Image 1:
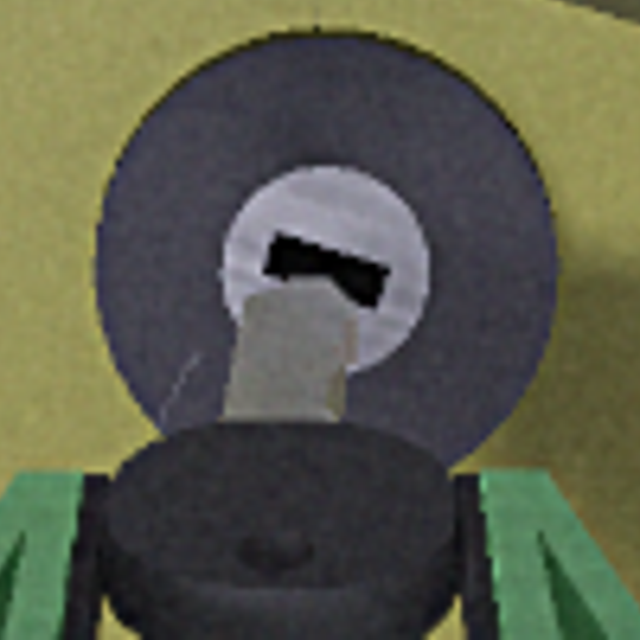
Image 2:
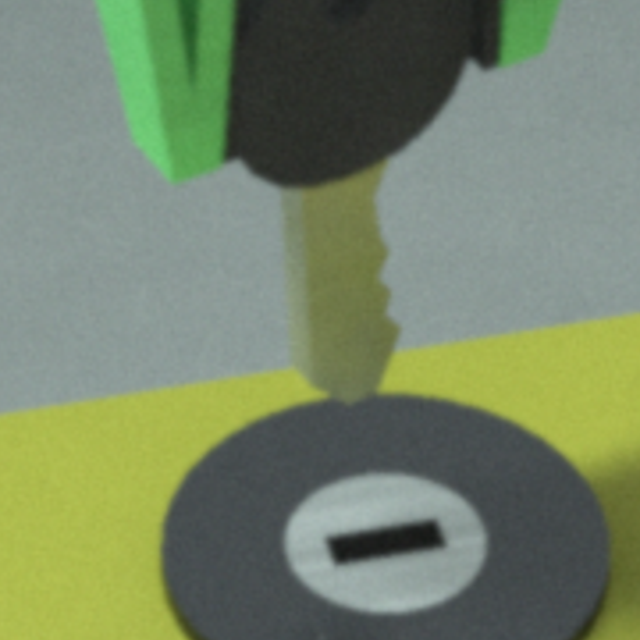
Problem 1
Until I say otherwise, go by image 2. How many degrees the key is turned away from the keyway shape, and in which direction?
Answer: 17° counterclockwise

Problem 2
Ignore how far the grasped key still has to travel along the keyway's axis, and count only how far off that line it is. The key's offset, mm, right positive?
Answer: -2.5 mm

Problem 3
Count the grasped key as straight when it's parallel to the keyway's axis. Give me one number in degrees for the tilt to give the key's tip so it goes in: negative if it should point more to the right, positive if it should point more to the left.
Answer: +3°

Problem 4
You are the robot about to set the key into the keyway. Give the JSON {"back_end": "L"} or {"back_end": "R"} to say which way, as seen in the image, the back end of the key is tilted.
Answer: {"back_end": "L"}

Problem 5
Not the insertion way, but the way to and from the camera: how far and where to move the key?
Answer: 2.2 mm closer to the camera

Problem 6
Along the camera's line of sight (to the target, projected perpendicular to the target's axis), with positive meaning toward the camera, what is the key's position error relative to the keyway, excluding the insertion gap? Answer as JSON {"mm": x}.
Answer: {"mm": -2.2}
